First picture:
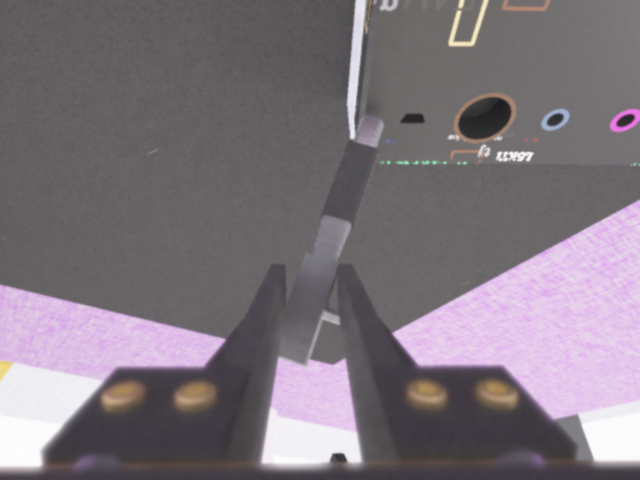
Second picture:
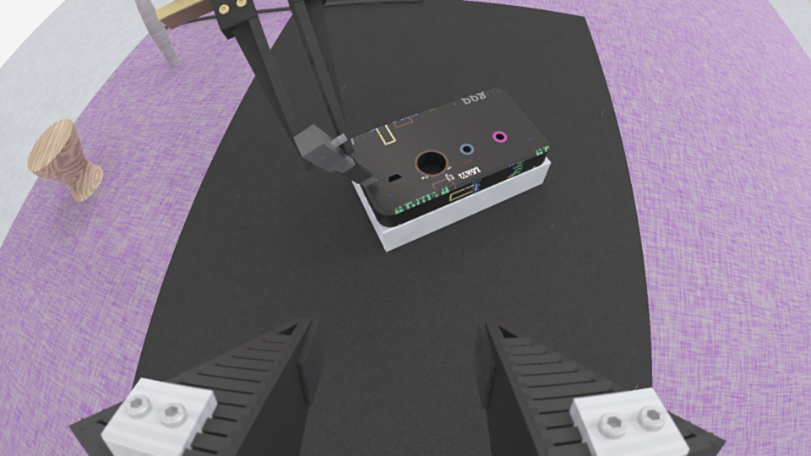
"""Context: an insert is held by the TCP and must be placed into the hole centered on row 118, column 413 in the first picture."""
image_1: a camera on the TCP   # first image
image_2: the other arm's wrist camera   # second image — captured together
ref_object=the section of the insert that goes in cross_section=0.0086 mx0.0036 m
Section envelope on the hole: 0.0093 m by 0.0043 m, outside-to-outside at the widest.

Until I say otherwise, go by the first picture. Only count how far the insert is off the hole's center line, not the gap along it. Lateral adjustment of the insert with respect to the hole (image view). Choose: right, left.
Right
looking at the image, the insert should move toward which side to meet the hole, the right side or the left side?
the right side
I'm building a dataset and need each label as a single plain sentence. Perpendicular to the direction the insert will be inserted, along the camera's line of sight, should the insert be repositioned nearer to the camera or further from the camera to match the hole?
It should be repositioned further from the camera.
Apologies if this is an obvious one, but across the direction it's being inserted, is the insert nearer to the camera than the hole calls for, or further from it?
nearer
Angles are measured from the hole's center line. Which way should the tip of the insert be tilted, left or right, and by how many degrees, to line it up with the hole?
Left, 23 degrees
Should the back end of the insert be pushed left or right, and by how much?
Right, 23°
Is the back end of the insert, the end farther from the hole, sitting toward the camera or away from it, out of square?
Away from it
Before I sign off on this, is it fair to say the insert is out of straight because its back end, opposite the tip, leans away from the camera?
Yes
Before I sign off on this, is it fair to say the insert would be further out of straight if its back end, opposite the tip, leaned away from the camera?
Yes
